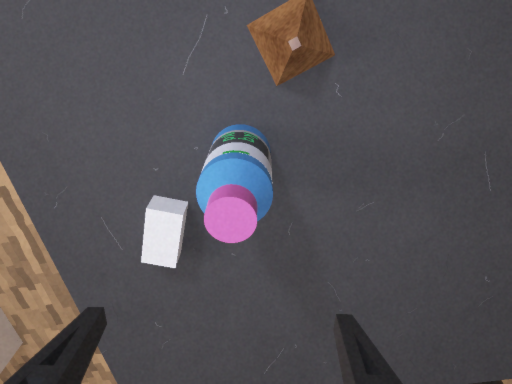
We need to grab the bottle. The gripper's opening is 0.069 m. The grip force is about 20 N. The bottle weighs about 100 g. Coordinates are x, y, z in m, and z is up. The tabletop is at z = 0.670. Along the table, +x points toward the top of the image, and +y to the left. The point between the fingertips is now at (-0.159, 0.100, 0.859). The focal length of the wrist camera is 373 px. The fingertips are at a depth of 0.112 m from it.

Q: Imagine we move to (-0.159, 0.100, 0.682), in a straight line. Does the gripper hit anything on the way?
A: No

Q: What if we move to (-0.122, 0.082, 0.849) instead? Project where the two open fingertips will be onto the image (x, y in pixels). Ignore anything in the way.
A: (161, 192) and (407, 198)

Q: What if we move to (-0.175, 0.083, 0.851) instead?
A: (173, 335) and (378, 340)

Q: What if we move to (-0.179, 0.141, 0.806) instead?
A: (68, 263) and (221, 267)

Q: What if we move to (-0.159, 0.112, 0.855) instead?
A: (74, 306) and (296, 313)
